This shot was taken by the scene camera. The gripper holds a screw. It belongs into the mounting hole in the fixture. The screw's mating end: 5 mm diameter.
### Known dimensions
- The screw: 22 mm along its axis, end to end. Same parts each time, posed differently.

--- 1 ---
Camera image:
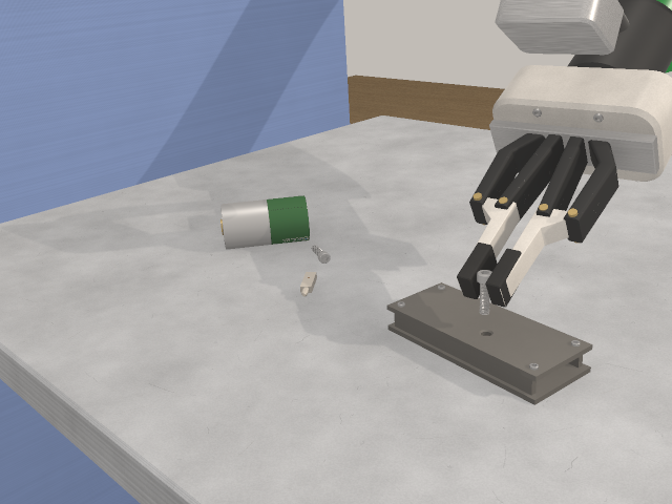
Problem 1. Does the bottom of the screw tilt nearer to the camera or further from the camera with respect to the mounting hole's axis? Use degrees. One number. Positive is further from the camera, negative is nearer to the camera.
-1

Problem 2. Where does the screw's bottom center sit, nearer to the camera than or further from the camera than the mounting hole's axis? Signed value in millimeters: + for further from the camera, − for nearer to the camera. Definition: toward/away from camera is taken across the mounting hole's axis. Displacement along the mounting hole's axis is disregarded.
2

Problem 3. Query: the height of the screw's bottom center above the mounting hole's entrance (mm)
10

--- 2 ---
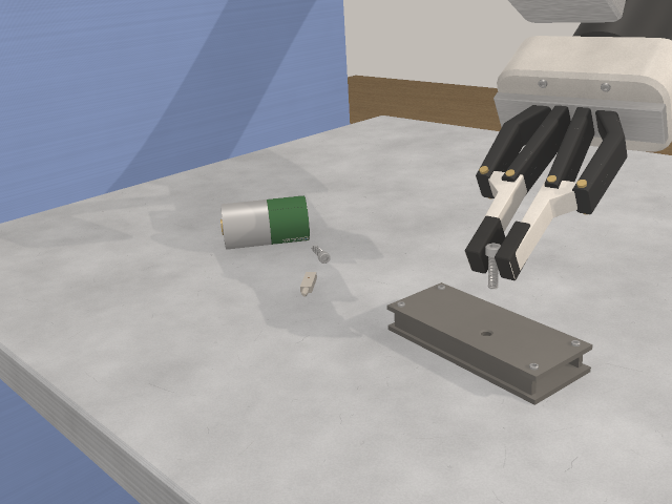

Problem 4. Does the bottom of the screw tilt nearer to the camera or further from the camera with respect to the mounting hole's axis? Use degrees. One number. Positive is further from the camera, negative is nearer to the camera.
0

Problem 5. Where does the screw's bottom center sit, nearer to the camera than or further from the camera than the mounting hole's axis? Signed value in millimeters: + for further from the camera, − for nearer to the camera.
3

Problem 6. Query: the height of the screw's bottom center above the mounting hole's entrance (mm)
24

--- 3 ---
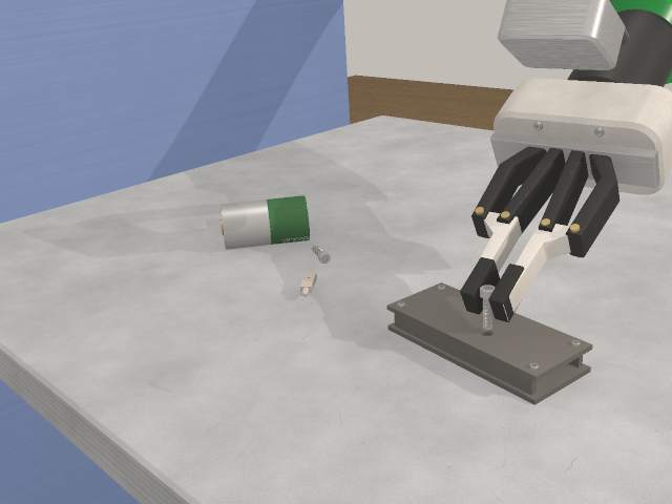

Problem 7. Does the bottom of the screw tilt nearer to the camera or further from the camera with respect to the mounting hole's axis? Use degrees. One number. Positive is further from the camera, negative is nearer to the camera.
0

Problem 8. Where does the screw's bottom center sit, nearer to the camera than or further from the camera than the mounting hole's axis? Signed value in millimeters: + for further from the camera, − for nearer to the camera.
1

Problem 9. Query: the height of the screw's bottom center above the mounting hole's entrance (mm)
2

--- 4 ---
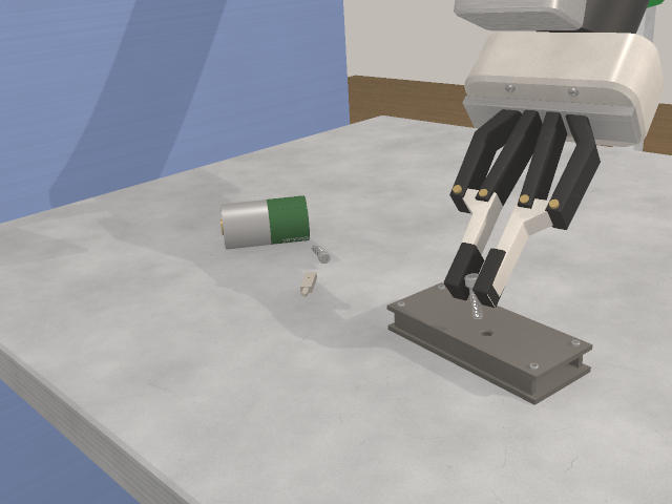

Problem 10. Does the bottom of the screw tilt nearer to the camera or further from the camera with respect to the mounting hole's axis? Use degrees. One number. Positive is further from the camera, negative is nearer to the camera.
-3

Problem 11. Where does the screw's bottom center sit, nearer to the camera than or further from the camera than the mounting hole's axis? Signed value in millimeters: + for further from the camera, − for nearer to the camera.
-2

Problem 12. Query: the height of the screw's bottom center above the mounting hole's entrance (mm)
9

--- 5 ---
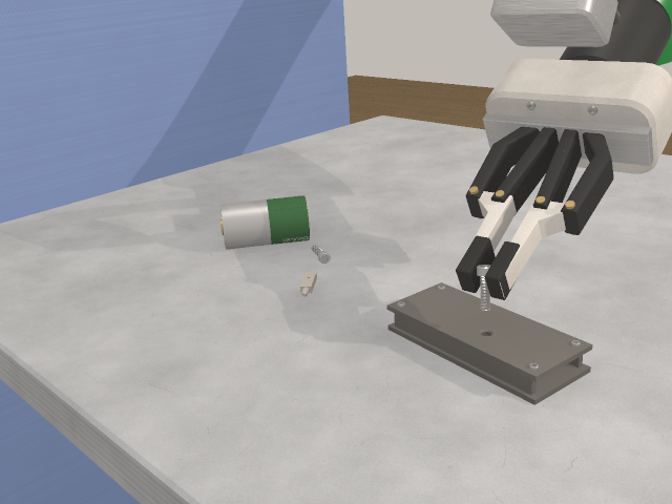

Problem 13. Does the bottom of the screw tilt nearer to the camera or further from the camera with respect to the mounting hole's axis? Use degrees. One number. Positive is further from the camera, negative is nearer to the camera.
-12

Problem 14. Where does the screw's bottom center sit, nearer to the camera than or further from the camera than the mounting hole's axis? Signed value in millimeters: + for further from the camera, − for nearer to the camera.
-1

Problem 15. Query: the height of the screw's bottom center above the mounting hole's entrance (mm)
13

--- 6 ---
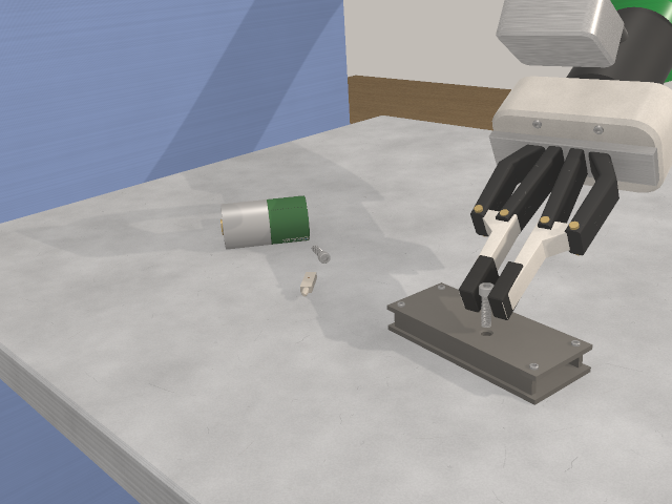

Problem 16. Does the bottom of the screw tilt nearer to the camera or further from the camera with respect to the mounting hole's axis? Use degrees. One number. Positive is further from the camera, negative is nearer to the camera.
0

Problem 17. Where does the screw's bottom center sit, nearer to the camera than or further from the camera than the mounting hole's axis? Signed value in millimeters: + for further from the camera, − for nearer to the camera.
0

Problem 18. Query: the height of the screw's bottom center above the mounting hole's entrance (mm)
4

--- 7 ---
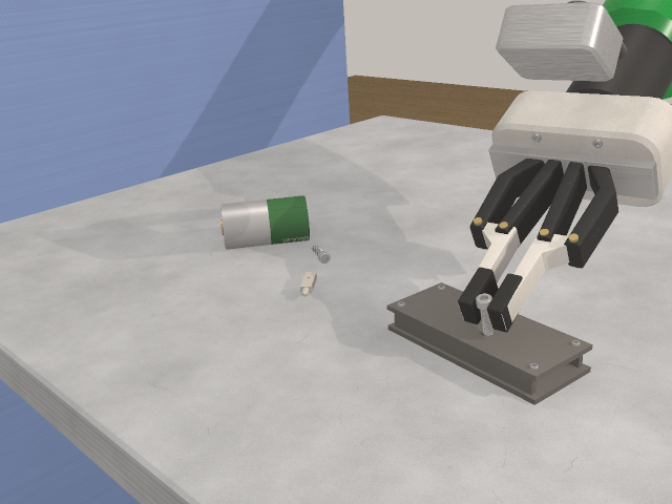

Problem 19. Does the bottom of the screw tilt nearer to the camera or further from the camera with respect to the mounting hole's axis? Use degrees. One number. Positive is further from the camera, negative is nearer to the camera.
12

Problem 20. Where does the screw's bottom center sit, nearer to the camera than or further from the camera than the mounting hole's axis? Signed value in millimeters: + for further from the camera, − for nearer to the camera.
-1

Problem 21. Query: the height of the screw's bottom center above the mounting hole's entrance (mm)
1

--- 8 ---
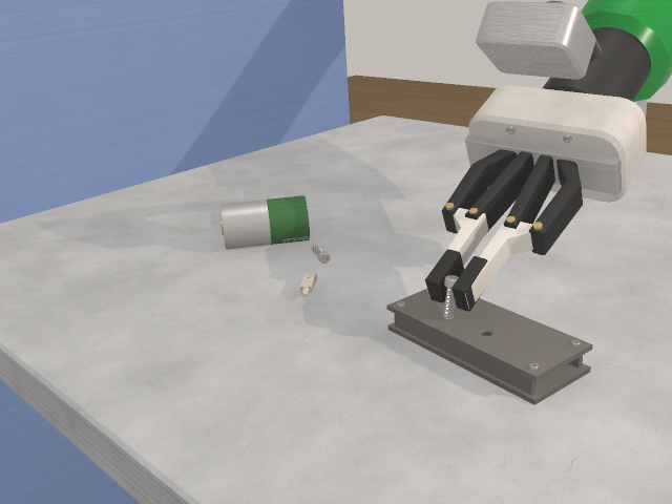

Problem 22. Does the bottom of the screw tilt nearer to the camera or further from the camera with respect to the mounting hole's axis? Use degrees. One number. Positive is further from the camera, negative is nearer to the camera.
-6

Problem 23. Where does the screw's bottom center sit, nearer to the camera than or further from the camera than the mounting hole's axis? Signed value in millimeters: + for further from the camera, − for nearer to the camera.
14

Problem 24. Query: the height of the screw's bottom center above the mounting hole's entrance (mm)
1
